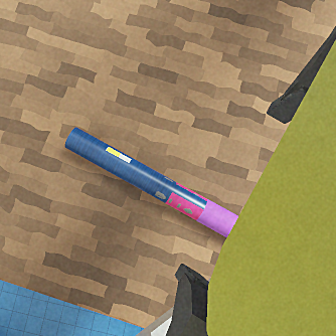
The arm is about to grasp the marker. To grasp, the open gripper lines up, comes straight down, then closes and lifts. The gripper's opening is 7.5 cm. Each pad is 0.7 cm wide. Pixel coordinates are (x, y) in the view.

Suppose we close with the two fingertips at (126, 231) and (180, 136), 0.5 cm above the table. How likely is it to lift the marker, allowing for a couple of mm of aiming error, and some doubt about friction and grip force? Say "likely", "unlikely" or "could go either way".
likely
